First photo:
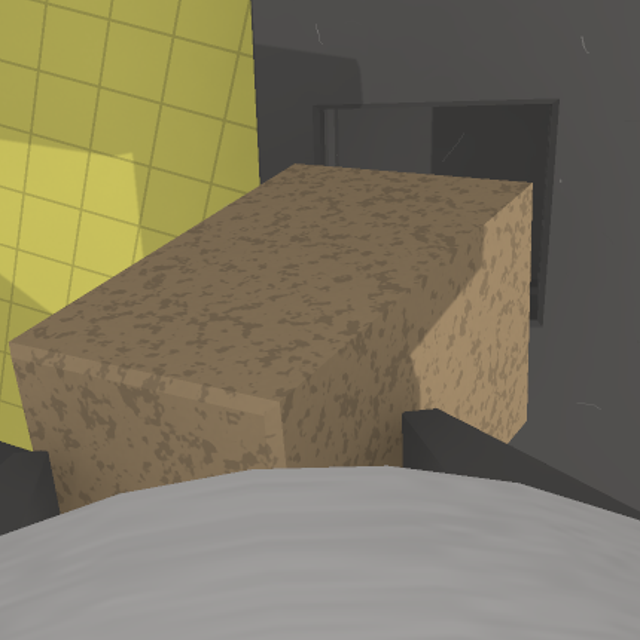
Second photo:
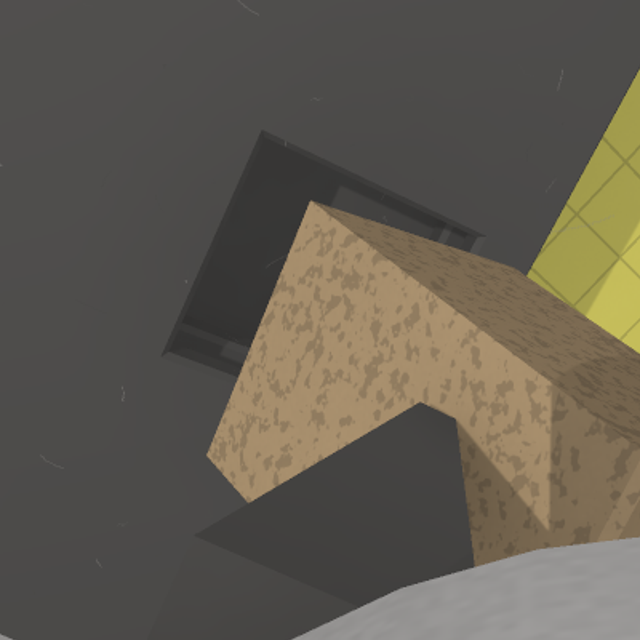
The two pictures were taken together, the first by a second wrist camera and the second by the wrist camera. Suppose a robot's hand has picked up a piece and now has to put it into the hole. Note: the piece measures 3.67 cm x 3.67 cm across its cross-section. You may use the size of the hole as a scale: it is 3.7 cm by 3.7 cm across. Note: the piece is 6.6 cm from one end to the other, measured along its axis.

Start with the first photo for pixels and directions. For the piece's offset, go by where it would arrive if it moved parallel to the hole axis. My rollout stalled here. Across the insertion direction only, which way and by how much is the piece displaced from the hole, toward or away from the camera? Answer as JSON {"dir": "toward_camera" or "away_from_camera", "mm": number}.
{"dir": "away_from_camera", "mm": 2}
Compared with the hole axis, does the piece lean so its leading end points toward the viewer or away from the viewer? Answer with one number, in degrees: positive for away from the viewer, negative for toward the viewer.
-9
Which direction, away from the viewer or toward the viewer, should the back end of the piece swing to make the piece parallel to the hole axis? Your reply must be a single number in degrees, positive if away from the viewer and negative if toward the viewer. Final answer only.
-9
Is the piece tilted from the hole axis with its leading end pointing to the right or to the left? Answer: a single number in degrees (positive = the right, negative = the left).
19
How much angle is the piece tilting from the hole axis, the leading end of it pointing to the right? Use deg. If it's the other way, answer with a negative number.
19
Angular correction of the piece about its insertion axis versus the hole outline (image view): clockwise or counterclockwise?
clockwise
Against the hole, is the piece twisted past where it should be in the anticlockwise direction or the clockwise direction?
anticlockwise
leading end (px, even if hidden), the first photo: (413, 288)
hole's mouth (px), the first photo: (429, 218)
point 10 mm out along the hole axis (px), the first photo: (424, 238)
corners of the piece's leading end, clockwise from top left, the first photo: (306, 169), (527, 187), (522, 408), (322, 369)
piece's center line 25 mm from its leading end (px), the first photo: (330, 360)
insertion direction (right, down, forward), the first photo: [0.28, -0.48, 0.83]
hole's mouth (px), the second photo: (326, 296)
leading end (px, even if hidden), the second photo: (362, 353)
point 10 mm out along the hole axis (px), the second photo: (336, 319)
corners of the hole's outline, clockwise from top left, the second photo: (265, 138), (478, 239), (378, 431), (169, 354)
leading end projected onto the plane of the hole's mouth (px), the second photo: (331, 285)
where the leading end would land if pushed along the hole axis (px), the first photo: (429, 229)
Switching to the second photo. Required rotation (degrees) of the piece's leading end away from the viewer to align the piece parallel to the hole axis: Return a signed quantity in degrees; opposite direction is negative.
13
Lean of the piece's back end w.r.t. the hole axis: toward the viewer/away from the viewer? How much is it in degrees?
away, 13 degrees
